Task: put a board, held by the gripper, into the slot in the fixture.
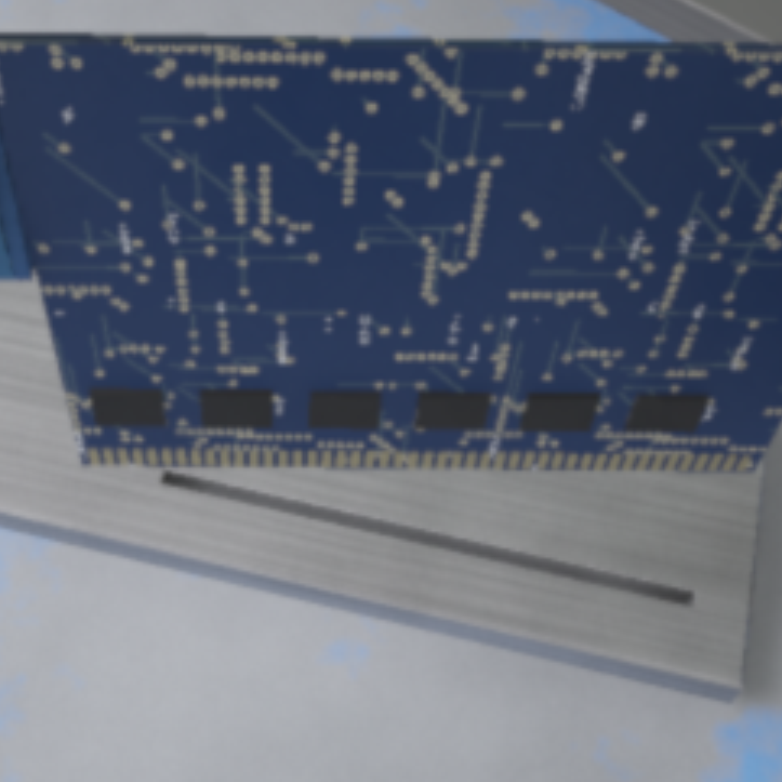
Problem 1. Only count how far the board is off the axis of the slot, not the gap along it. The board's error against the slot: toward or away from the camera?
Toward
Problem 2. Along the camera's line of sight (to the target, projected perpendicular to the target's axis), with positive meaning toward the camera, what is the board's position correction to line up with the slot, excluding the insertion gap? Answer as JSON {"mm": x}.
{"mm": -12}
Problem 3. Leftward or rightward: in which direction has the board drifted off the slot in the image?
Leftward
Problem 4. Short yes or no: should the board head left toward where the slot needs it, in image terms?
No
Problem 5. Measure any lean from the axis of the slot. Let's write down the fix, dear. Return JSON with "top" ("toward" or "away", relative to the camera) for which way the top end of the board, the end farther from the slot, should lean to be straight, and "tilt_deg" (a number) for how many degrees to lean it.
{"top": "toward", "tilt_deg": 6}
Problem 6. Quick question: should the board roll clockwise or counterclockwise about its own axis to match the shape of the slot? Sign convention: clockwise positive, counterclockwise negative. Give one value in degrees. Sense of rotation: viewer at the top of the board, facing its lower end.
15
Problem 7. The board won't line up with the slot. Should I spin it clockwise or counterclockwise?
Spin it 15° clockwise.
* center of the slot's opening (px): [421, 535]
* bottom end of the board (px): [418, 465]
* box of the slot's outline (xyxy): [166, 470, 688, 604]
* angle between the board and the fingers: 6 degrees
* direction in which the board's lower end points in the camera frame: [-0.02, 0.54, 0.84]
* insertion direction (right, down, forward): [0.00, 0.45, 0.89]
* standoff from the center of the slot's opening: 41 mm
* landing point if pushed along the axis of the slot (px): [398, 592]
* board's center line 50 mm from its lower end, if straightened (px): [461, 204]
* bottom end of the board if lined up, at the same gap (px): [446, 400]
